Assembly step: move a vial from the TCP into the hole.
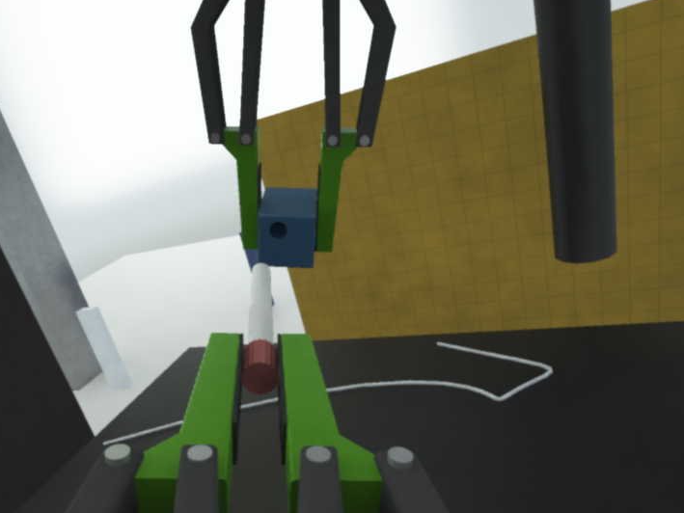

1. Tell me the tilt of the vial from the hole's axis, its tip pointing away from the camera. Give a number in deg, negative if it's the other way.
9
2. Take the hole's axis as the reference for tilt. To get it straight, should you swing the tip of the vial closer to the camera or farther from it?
closer
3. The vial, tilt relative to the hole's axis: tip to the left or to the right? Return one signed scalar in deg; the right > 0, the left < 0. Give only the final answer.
-4
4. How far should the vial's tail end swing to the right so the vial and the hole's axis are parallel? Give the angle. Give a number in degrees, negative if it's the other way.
-4
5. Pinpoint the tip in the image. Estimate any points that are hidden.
(261, 271)
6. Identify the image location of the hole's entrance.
(278, 230)
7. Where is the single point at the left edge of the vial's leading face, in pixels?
(253, 269)
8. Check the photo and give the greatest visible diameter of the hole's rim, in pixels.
18
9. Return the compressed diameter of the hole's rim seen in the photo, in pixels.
17
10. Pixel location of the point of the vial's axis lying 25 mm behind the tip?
(261, 291)
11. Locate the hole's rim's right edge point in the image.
(287, 232)
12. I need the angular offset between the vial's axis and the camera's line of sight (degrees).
18
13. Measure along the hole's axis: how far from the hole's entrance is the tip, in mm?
47.1 mm
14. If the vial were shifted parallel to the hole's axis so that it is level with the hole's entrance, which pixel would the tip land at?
(270, 229)
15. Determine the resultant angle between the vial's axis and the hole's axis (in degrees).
10
